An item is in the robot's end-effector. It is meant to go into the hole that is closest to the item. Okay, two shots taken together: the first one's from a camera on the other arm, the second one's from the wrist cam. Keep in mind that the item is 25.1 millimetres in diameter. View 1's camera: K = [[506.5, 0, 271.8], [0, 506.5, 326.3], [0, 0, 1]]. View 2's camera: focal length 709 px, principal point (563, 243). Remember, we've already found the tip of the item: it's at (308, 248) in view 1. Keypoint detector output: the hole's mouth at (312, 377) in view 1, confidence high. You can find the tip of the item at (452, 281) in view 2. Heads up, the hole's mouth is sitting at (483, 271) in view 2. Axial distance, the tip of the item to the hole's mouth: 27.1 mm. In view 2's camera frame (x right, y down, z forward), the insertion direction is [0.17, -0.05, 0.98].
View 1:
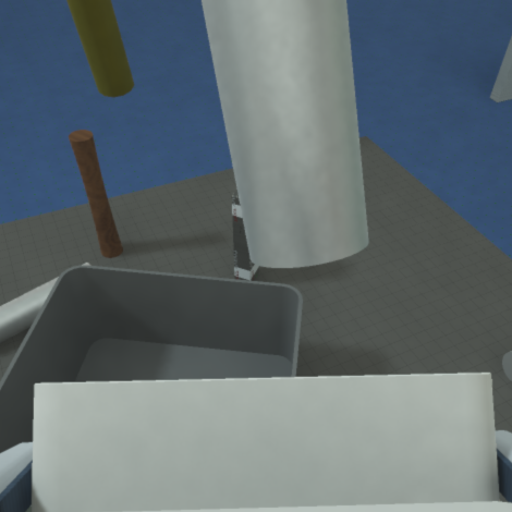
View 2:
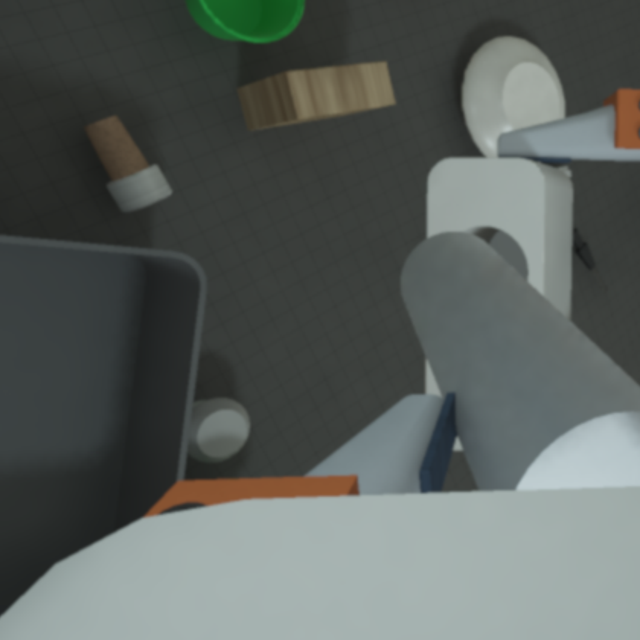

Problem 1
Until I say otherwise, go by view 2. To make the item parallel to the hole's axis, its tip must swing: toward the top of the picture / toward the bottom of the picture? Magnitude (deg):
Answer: 17° down

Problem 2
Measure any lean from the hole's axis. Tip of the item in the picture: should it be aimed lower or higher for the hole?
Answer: lower

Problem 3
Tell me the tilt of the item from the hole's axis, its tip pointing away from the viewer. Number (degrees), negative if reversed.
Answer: 25

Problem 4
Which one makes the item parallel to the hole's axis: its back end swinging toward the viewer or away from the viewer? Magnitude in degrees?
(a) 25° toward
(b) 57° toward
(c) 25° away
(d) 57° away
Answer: c

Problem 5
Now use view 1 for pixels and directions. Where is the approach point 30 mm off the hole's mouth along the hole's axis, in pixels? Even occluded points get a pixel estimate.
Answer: (308, 235)

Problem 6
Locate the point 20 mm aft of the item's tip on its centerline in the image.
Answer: (294, 150)

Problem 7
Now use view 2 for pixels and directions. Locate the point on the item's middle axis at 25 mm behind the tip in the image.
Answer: (473, 311)

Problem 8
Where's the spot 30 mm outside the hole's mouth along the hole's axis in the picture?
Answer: (448, 282)

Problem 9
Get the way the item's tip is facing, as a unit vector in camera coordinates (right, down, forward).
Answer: [-0.32, -0.21, 0.92]

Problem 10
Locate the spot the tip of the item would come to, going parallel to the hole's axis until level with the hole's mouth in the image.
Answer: (483, 271)

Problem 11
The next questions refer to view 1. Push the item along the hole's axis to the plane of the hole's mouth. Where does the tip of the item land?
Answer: (312, 377)
